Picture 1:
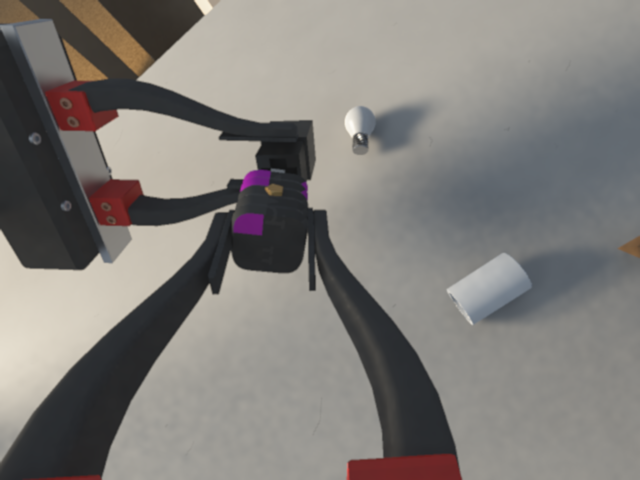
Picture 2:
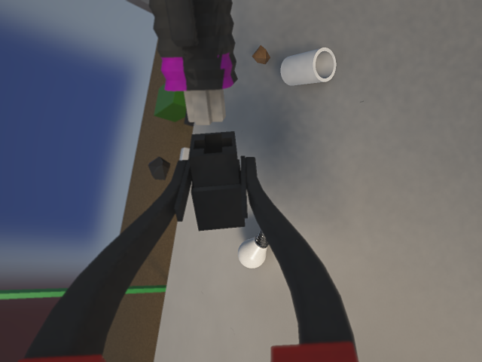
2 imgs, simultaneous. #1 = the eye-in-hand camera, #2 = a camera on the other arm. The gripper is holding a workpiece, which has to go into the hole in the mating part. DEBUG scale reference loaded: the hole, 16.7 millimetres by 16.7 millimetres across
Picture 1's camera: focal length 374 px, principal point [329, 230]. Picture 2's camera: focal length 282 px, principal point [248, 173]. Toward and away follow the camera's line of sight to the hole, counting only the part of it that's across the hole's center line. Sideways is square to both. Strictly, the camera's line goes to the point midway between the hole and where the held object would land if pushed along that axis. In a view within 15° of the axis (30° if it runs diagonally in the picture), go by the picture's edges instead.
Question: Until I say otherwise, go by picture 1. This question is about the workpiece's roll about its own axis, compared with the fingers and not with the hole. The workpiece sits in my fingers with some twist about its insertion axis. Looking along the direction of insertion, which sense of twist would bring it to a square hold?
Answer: Counterclockwise
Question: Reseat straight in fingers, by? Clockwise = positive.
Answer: -9°
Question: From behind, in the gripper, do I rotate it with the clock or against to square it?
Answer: against
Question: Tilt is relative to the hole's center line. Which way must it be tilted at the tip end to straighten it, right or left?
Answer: right
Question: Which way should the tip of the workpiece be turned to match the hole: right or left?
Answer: Right
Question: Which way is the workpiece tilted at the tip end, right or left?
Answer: Left
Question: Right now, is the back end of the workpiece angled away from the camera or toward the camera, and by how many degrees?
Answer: Toward the camera, 4 degrees
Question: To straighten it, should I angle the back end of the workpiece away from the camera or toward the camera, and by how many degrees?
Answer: Away from the camera, 4 degrees
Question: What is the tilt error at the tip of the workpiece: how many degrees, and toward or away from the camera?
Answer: 4° away from the camera
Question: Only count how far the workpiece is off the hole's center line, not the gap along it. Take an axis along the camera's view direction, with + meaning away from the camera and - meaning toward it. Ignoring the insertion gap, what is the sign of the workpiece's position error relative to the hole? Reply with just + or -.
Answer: -
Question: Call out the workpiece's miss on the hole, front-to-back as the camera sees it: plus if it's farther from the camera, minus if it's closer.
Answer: -1.4 mm
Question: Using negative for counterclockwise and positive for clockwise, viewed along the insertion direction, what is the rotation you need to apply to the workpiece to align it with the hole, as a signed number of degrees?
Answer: -13°
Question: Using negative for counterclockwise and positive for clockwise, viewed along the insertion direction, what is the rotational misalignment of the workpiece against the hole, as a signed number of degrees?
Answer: +13°
